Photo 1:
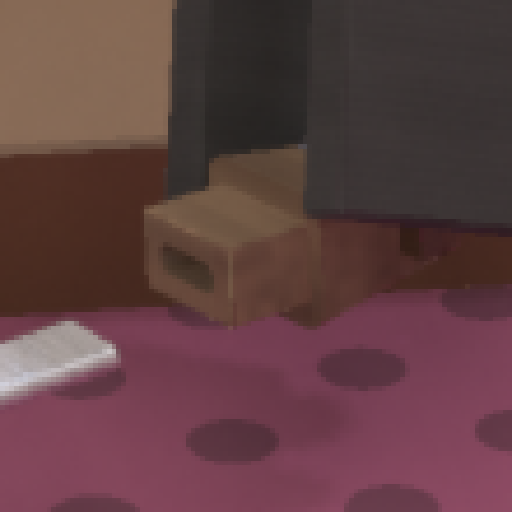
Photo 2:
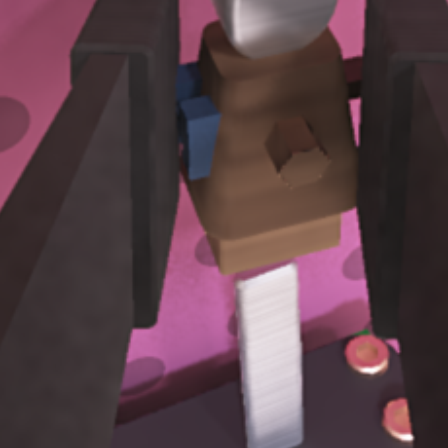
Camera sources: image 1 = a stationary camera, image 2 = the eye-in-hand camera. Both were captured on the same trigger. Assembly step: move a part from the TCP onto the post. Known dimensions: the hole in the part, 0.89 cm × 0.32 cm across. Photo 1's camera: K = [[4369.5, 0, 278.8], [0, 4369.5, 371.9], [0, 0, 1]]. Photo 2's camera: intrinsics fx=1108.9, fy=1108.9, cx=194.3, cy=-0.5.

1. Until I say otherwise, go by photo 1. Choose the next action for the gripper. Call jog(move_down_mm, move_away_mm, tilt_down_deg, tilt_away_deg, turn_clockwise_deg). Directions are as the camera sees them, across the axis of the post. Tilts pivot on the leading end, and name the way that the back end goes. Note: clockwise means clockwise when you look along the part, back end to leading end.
jog(3.9, 1.5, -1, 2, -5)
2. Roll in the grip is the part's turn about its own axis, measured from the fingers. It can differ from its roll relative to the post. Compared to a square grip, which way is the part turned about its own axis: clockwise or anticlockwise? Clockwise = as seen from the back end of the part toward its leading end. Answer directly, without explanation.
Anticlockwise
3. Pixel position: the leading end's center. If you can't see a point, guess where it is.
x=186, y=268
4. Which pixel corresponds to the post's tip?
x=96, y=343
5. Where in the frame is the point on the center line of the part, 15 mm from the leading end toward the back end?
x=311, y=227
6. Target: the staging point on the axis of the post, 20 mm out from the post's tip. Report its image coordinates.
x=260, y=284
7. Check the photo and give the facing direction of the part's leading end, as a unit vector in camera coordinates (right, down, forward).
[-0.80, 0.28, -0.53]
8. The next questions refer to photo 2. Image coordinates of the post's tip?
x=265, y=268
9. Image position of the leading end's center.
x=269, y=234
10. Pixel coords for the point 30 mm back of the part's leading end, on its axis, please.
x=270, y=33
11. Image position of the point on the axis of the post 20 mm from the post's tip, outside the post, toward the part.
x=258, y=157
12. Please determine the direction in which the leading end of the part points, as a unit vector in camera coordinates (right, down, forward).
[0.04, 0.79, 0.61]
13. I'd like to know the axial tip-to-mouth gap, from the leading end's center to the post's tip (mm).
11 mm
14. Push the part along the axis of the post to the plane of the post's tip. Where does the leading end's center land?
x=273, y=295
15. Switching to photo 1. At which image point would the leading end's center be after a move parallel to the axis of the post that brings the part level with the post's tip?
x=91, y=302
